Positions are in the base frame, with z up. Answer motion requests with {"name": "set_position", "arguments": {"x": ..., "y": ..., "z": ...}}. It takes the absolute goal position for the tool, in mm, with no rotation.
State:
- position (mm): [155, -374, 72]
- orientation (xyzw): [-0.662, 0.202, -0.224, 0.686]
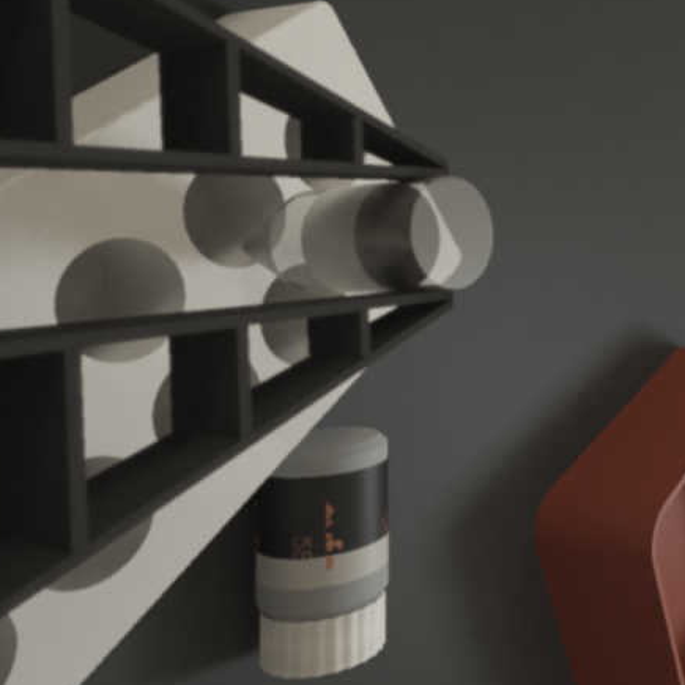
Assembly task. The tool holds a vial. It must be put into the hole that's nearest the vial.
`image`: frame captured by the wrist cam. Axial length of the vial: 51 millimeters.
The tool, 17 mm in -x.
{"name": "set_position", "arguments": {"x": 138, "y": -374, "z": 72}}

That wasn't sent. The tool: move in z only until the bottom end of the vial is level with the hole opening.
{"name": "set_position", "arguments": {"x": 155, "y": -374, "z": 71}}
